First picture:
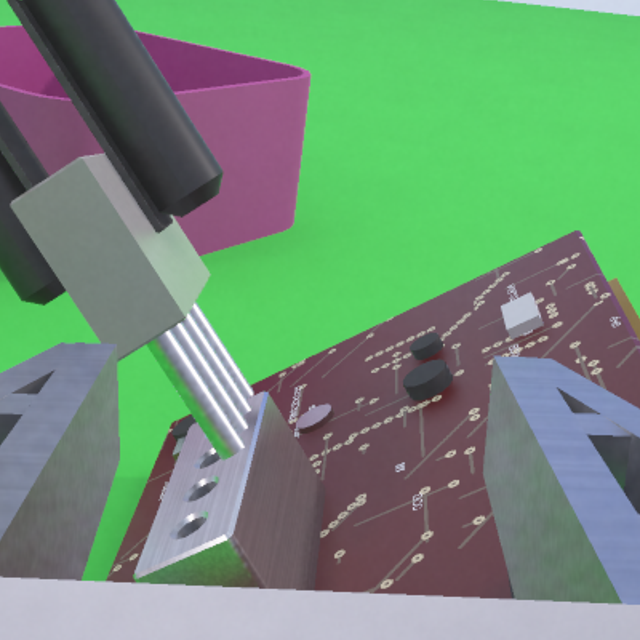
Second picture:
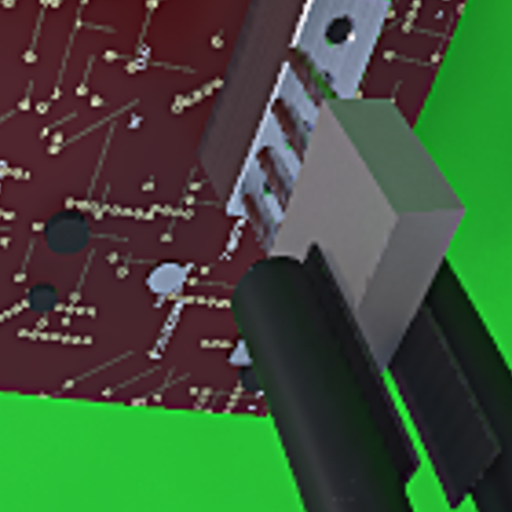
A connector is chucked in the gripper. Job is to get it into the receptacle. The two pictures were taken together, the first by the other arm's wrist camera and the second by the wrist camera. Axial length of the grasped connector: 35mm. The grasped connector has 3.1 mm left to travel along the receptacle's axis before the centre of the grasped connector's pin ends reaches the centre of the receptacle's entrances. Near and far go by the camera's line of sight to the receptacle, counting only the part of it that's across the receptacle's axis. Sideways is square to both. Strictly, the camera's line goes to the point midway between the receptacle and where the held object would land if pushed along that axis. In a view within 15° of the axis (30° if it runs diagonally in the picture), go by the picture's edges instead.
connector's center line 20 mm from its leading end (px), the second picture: [329, 232]
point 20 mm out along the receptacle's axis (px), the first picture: [119, 335]

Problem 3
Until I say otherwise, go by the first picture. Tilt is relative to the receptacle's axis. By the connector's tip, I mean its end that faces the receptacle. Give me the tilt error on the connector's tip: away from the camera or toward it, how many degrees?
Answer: Toward the camera, 8°

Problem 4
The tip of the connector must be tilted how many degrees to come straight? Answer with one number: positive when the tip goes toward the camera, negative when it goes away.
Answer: -8°
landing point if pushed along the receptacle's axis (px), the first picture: [252, 443]

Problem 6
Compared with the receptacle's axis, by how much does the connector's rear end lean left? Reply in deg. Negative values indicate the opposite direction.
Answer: 1
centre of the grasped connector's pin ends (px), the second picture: [273, 130]

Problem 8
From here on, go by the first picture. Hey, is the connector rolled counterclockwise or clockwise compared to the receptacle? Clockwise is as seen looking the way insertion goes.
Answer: counterclockwise
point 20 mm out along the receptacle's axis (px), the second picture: [367, 191]

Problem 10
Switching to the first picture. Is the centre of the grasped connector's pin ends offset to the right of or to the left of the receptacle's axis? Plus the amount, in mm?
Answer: right, 6.5 mm

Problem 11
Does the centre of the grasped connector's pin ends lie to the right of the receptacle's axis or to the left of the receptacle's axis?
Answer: right
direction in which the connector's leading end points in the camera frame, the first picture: [0.54, 0.84, 0.12]

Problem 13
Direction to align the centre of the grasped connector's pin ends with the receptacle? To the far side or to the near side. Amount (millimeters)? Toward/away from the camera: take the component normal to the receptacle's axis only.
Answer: 0.0 mm
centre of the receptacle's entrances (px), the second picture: [309, 111]
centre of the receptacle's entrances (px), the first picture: [206, 472]
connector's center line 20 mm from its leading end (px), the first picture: [148, 283]
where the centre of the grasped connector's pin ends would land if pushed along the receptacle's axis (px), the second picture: [266, 119]
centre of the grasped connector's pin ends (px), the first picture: [239, 422]
